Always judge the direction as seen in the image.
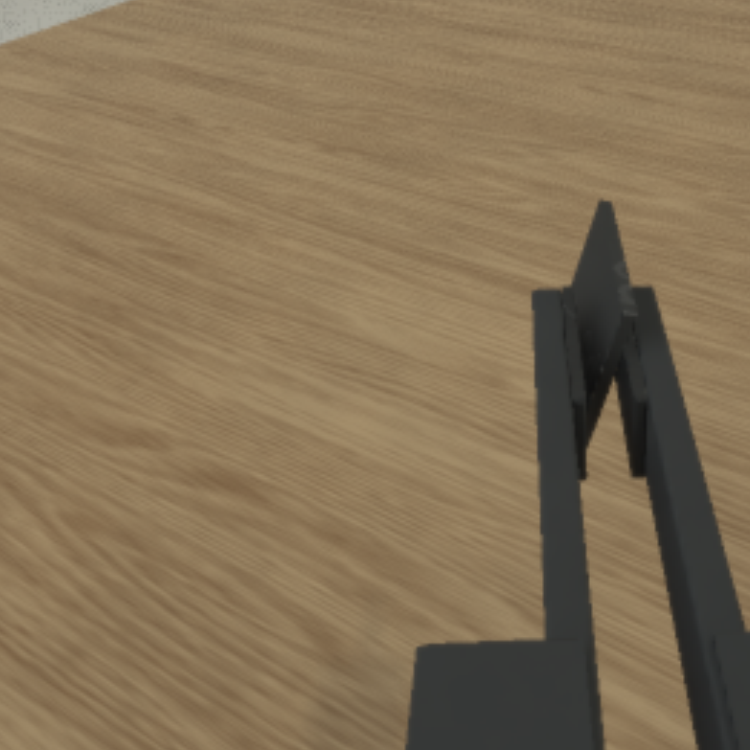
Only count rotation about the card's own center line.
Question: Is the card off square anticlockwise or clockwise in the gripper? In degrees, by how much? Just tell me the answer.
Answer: 17° clockwise
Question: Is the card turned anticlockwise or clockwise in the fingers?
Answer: clockwise
